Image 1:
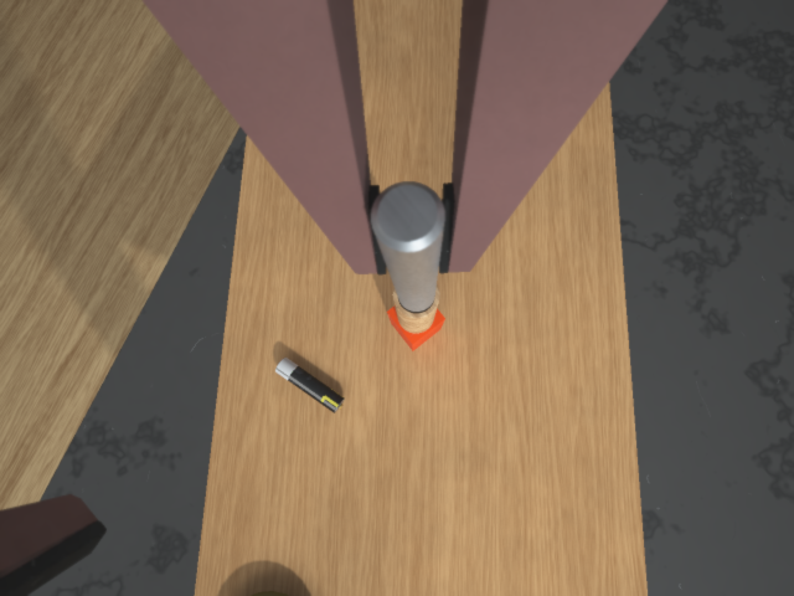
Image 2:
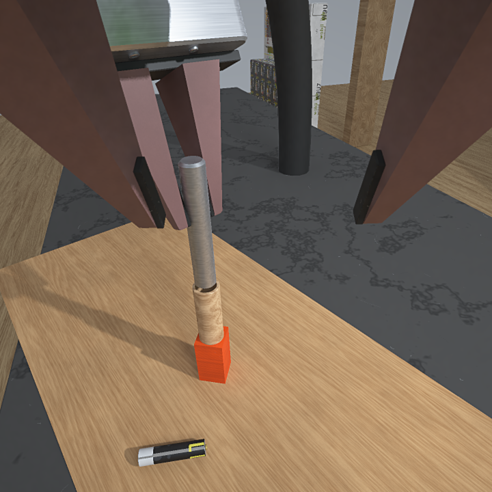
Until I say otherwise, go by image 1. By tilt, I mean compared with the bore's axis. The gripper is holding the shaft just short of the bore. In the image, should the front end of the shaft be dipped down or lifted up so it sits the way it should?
down
